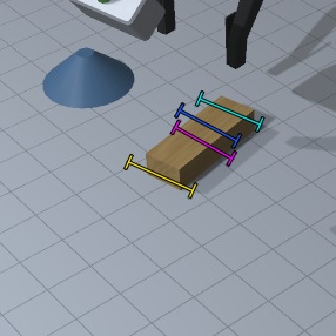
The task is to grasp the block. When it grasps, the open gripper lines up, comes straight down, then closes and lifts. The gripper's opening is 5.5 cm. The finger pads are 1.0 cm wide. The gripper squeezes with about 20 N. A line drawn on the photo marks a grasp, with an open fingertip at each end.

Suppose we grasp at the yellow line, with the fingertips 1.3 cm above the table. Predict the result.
The fingers miss it, and close on air.
